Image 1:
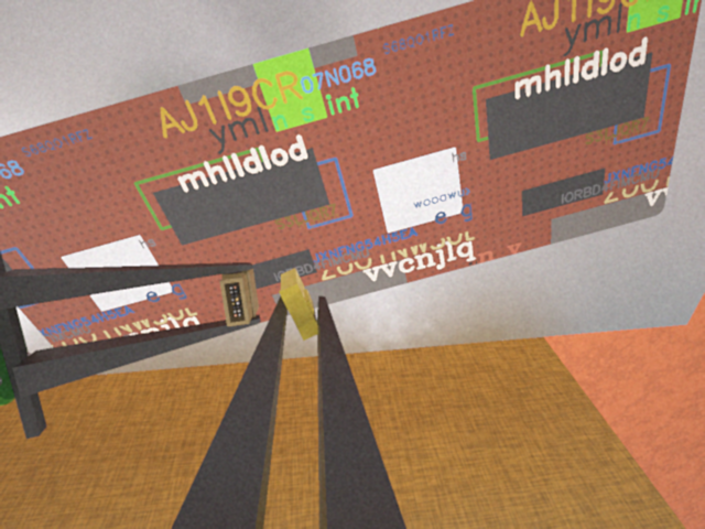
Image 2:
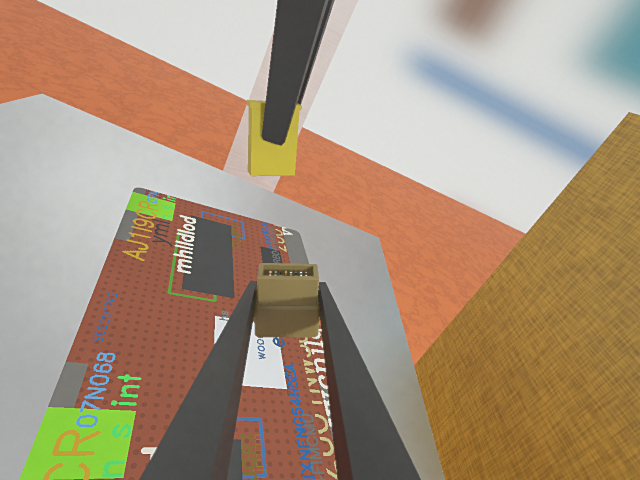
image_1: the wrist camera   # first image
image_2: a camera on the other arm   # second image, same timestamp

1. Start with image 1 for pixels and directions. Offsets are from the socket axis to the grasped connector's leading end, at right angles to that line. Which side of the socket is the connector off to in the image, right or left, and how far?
Right, 31 mm

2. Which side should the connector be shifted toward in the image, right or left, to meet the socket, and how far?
Left, 31 mm

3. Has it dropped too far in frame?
No

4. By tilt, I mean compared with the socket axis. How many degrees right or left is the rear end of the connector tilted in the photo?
3° right.

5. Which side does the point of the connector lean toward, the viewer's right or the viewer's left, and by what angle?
The viewer's left, 3°

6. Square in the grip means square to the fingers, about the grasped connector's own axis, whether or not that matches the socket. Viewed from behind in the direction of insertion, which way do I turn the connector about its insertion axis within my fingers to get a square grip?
Clockwise

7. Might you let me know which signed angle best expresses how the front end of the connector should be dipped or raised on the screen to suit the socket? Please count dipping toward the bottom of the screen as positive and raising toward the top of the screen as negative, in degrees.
+2°

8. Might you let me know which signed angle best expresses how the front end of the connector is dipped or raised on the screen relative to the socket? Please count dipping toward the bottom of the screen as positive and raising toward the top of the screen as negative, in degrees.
-2°

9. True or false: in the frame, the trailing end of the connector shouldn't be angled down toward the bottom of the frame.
True

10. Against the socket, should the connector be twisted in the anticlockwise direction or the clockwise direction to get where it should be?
clockwise

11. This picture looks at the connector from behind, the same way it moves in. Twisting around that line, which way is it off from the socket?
Counterclockwise.
